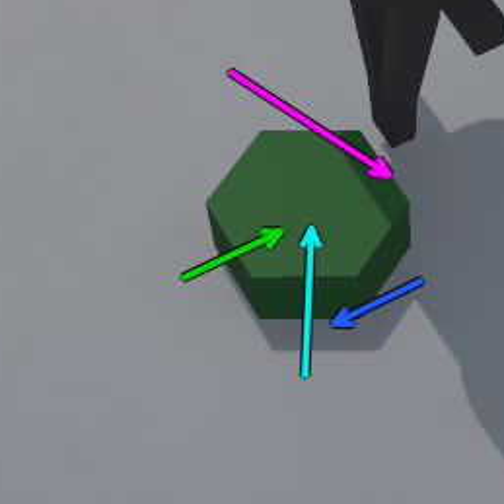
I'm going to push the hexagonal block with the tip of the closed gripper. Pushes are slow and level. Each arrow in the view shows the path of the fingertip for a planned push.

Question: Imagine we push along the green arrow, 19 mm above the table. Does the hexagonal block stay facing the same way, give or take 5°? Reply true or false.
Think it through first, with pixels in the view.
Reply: The push goes from (184, 277) to (280, 231).
In the view, it goes mostly right.
The center of mass is at (310, 224). Projected to the push's height, it's at (308, 214).
The push's line passes through the center of mass.
Pushing right, through the center of mass, slides it with almost no turn.
Answer: true
